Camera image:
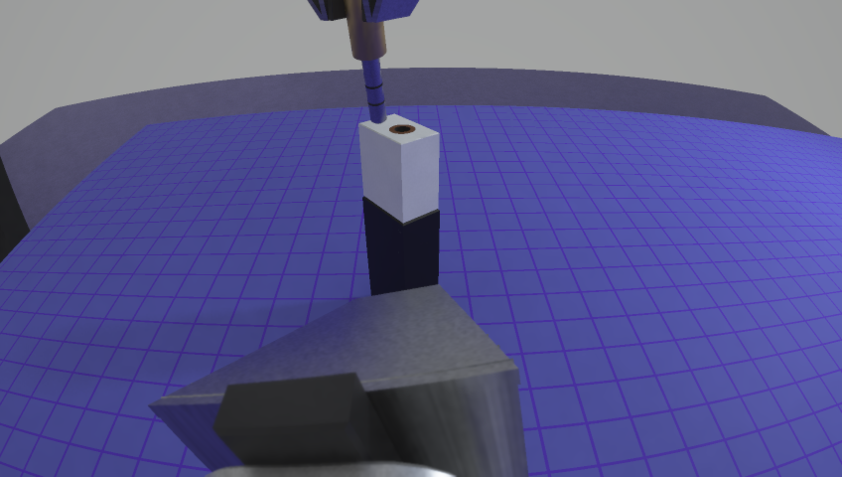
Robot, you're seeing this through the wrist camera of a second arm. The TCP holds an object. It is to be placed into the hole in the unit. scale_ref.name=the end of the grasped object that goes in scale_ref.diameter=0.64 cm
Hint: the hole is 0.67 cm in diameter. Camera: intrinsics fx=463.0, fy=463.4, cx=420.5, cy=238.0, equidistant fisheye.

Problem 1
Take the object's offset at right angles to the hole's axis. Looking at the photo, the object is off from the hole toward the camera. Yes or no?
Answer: Yes
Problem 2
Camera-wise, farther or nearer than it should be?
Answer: Nearer
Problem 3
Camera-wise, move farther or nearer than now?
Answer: Farther
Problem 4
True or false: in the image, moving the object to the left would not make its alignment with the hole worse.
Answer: False
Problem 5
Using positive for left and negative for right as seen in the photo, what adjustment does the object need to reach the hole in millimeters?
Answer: -9 mm
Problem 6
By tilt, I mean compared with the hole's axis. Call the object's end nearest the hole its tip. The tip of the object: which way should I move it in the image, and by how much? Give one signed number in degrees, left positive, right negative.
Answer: 4°
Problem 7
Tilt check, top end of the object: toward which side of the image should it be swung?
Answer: Right
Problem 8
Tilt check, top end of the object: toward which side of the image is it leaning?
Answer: Left
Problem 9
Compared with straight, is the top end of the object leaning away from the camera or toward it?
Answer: Toward
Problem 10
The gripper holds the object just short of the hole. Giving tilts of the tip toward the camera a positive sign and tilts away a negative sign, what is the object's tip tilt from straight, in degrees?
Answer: -17°
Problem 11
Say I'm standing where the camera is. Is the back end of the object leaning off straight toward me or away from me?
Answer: Toward
